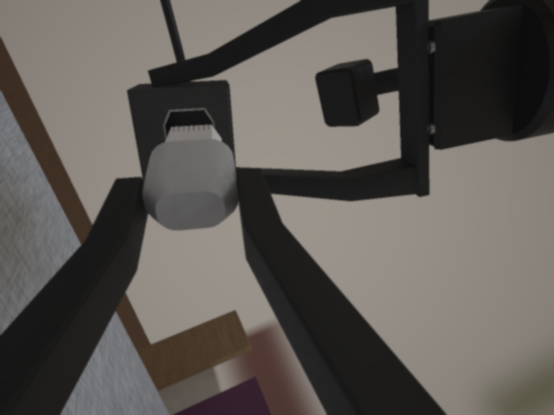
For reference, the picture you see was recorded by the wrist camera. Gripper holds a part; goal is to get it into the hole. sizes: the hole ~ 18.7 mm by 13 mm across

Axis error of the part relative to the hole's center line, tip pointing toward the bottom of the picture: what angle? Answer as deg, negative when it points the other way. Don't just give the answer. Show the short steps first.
Tip at [194, 143]
30 mm back along its center line: [191, 193]
If it were straight, that would be at [190, 169]
The difference has a component of 25.0 px toward the bottom of the picture
At about 3.58 px/mm, that's 25.0 / 3.58 = 7.0 mm
Its rear end leans asin(7.0 / 30) = 13° that way, so its tip points toward the top of the picture
=> -13
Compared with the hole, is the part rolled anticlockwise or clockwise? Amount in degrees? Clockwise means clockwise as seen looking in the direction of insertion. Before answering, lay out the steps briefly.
Across its tip, its midline runs from [165, 145] to [221, 141]
Matched to the hole, that would run from [165, 145] to [221, 141]
So it's rolled about 0°
=> 0°
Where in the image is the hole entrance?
[189, 127]
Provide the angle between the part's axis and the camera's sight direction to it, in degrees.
26
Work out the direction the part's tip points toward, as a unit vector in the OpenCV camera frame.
[-0.15, -0.58, 0.80]
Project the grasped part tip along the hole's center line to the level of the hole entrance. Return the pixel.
[196, 126]
